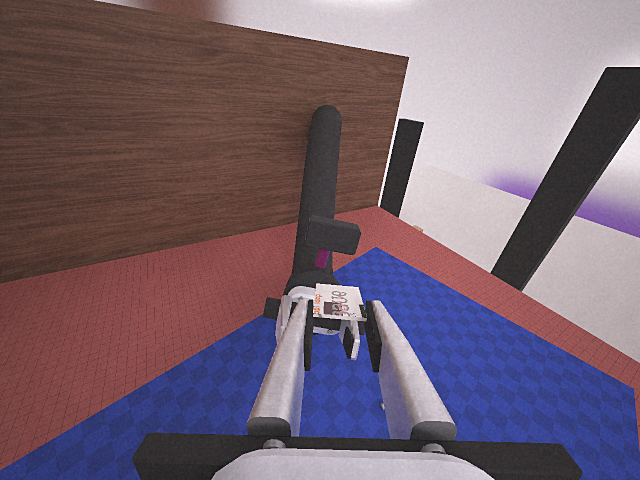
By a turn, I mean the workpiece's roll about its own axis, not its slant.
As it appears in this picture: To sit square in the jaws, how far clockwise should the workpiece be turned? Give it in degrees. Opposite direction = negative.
-5
